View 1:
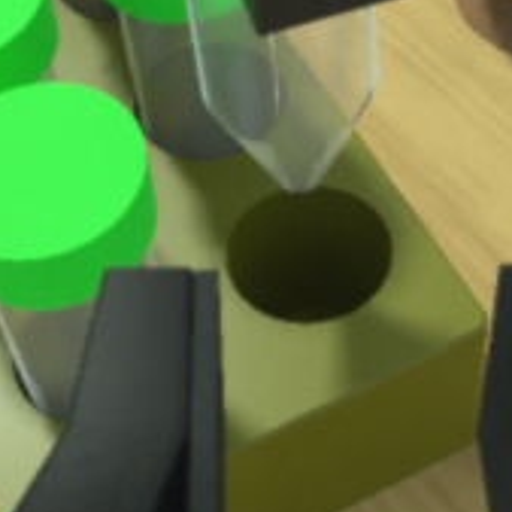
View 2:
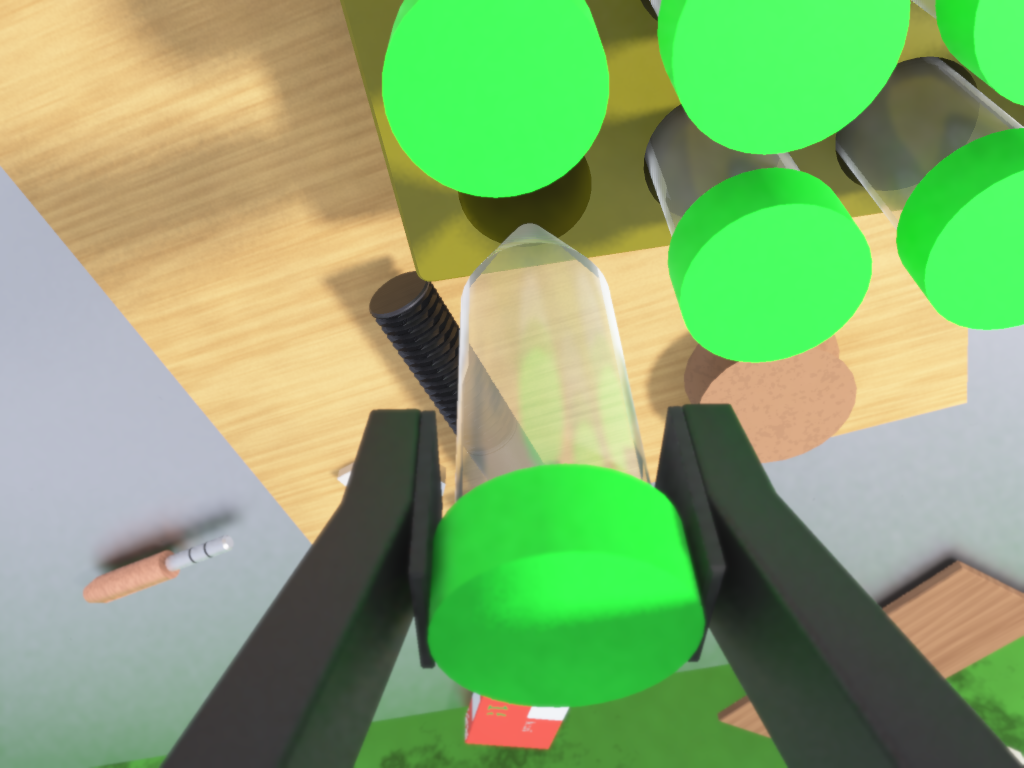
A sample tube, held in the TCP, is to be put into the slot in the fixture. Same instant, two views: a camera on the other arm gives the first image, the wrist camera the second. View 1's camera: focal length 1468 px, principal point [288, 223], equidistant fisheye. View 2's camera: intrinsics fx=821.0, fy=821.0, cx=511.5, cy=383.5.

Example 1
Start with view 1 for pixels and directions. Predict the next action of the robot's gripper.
It's lined up and straight, so guide it straight in.
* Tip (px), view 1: [299, 176]
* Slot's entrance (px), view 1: [309, 252]
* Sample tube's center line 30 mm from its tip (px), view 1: [287, 53]
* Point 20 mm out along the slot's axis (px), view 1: [302, 184]
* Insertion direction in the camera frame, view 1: [0.07, 0.59, 0.80]
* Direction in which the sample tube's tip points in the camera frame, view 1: [0.07, 0.59, 0.80]
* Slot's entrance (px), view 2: [524, 188]
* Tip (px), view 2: [529, 238]
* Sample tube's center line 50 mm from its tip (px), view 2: [544, 399]
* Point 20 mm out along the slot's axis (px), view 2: [528, 233]
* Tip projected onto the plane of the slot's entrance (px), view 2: [524, 187]
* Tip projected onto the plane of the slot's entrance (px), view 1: [307, 253]
